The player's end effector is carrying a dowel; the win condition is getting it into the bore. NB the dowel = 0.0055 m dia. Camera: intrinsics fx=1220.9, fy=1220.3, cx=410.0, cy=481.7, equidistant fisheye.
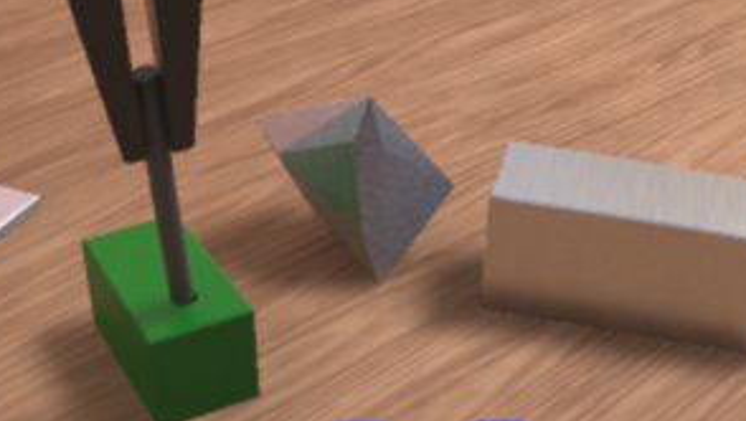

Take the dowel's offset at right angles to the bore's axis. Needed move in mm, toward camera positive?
-3.0 mm
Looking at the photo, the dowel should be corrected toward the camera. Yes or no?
No
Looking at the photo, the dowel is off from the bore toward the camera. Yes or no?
Yes
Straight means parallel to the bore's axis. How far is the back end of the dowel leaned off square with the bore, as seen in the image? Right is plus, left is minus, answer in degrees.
-3°
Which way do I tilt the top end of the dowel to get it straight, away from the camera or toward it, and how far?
Away from the camera, 8 degrees
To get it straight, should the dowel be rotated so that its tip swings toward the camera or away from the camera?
Toward the camera
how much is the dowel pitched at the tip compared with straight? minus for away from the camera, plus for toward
-8°
